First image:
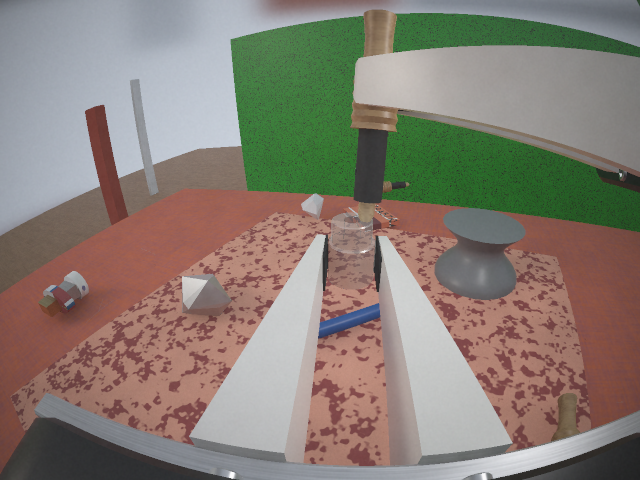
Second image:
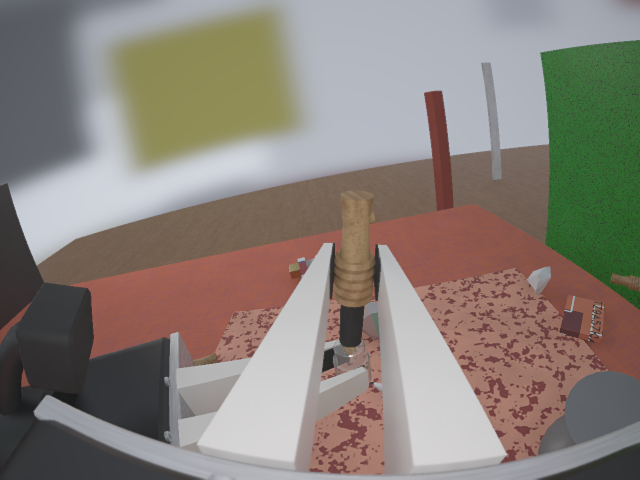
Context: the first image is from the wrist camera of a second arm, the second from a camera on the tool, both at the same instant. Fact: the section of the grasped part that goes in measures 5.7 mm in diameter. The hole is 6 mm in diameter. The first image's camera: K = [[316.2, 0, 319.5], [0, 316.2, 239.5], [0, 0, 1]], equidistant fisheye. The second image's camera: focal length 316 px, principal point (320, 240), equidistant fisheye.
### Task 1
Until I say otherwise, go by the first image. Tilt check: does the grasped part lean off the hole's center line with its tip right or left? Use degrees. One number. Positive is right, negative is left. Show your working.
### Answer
Tip at (365, 220)
50 mm back along its center line: (377, 74)
If it were straight, that would be at (368, 71)
The difference has a component of 9.1 px right
At about 3.16 px/mm, that's 9.1 / 3.16 = 2.9 mm
Its rear end leans asin(2.9 / 50) = 3° that way, so its tip points left
So: -3
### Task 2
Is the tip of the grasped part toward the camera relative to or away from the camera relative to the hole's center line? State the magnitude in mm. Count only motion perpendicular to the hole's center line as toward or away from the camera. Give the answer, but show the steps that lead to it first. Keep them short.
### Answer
The first image: tip at (365, 220), hole at (352, 219)
The second image: tip at (349, 351), hole at (348, 345)
Let g be the gap along the axis, d the offset away from the first image's camera, and s the offset to the right in the first image
s ≈ 4.5 mm
In the first image it looks -0.2 mm out along the axis: 0.92 g + 0.39 d - 0.01 s = -0.2
In the second image it looks -0.2 mm across the axis (right is positive): 0.96 d + 0.28 s = -0.2
Solving: g = 0.5 mm, d = -1.5 mm
So: toward, 1.5 mm
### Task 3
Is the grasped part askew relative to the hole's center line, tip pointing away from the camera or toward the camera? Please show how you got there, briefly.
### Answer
If it were straight, the grasped part would be seen about 67° from end-on
It's seen about 76° from end-on
Its rear end leans 76 - 67 = 9° away from the camera, so its tip points toward the camera
So: toward
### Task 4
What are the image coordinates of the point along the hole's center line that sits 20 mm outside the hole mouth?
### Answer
(353, 164)
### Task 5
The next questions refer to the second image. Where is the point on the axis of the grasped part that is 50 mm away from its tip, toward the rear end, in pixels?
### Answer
(355, 252)
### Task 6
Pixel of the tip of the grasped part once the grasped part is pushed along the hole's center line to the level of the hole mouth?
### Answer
(349, 352)
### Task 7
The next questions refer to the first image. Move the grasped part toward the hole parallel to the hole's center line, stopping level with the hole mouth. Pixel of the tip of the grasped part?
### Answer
(365, 222)
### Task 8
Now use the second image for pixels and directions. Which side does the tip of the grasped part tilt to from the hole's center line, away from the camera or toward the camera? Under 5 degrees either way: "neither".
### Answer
neither
